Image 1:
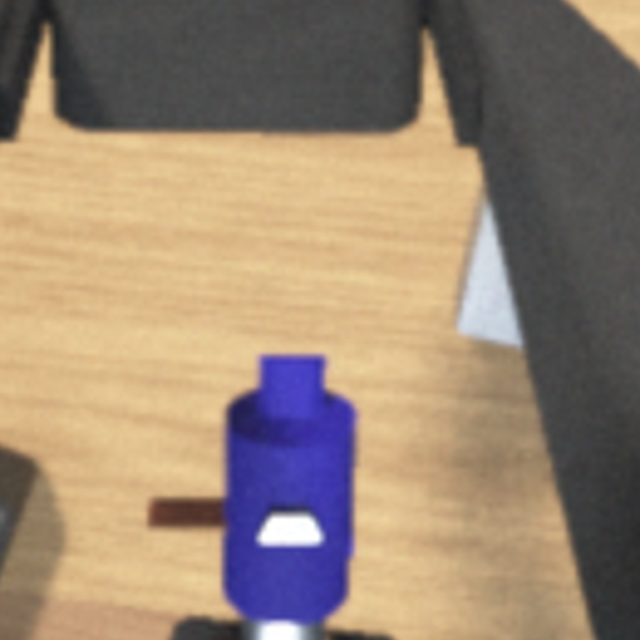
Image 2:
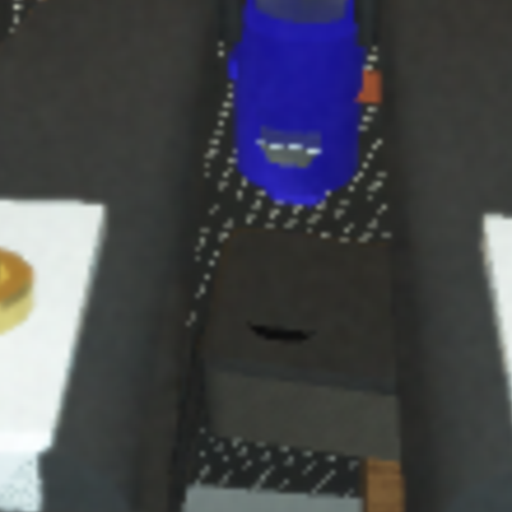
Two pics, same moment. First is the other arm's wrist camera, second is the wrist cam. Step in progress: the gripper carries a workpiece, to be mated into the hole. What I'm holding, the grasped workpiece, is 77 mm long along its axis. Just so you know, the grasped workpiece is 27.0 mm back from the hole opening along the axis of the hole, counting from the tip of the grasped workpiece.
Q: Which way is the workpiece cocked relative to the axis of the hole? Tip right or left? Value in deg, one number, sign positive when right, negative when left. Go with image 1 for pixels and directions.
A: 0.0
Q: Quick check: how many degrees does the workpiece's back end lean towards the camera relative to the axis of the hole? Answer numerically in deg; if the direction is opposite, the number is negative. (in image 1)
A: 0.0
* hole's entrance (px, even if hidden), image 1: x=314, y=110
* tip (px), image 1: x=292, y=357
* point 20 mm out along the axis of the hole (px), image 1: x=308, y=293
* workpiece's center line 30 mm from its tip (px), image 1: x=285, y=589
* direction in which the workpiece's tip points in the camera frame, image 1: [0.01, -0.90, -0.43]
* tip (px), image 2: x=294, y=200
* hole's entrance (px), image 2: x=280, y=334
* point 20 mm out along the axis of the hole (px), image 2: x=282, y=233
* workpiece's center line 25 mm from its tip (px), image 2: x=299, y=42
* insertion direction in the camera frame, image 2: [-0.01, 0.76, 0.65]
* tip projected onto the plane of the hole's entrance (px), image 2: x=290, y=340
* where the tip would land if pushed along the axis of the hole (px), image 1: x=299, y=114
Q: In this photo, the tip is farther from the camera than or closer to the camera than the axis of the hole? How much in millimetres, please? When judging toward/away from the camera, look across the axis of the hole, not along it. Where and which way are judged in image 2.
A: closer, 0.8 mm
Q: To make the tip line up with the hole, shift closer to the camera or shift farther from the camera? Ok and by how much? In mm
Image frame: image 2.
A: farther, 0.8 mm
